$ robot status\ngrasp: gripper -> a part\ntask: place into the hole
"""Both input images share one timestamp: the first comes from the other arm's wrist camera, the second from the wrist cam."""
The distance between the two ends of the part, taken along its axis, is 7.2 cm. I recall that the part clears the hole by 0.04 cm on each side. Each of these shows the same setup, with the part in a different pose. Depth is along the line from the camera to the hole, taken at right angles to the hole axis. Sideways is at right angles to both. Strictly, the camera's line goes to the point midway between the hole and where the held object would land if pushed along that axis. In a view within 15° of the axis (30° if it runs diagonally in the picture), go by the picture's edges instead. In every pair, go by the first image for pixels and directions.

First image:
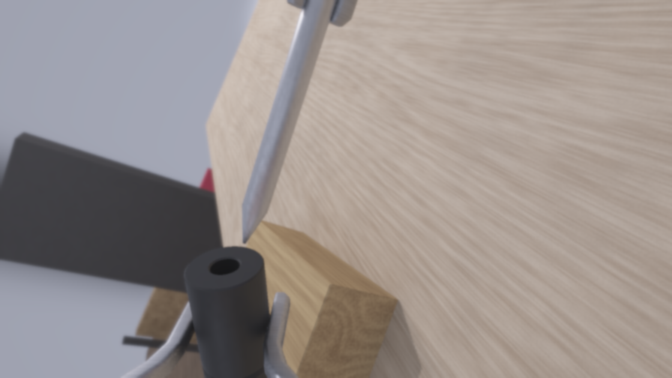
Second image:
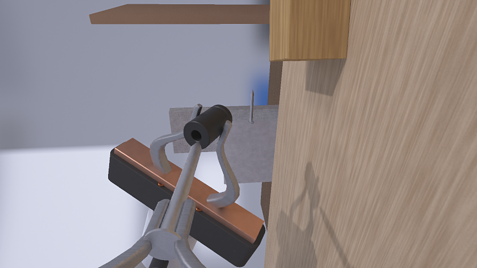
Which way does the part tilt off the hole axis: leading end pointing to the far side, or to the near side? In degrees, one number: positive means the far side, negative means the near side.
-2
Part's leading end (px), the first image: (244, 243)
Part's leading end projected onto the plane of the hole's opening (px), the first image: (246, 261)

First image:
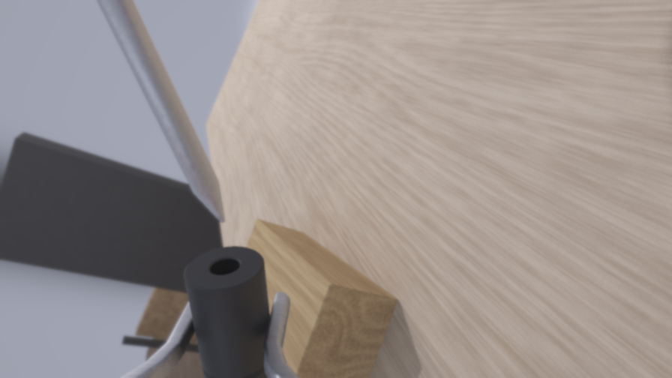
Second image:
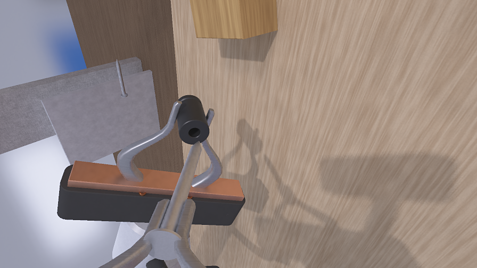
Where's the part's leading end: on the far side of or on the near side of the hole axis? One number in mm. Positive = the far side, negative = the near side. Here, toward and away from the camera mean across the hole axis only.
1.3
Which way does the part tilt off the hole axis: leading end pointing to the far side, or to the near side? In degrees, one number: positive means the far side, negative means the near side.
-10
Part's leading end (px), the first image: (223, 222)
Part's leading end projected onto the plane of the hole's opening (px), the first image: (229, 261)

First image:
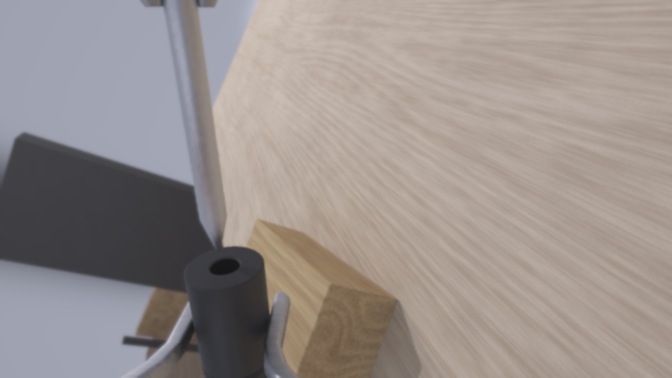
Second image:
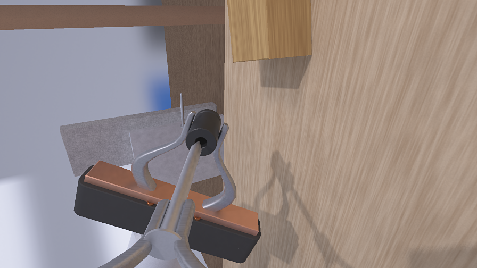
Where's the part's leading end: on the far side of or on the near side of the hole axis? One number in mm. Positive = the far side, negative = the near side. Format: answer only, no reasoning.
2.2
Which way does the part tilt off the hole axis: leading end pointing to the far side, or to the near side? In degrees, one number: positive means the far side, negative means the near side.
0
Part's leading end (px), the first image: (219, 251)
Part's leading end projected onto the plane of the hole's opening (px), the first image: (220, 261)
